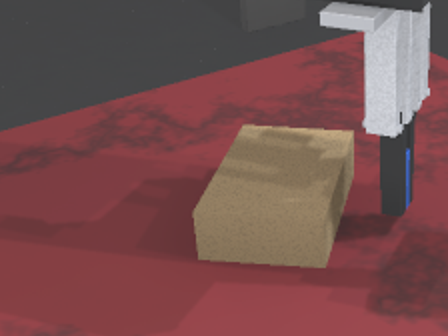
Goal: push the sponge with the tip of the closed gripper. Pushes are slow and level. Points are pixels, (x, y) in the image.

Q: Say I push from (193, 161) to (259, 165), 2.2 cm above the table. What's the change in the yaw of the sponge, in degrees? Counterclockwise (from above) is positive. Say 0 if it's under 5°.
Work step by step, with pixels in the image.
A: In the image, it goes mostly right.
The center of mass is at (281, 191). Projected to the push's height, it's at (280, 177).
The push's line passes above the center of mass.
Pushing right, above the center of mass, turns it clockwise.
Answer: -15
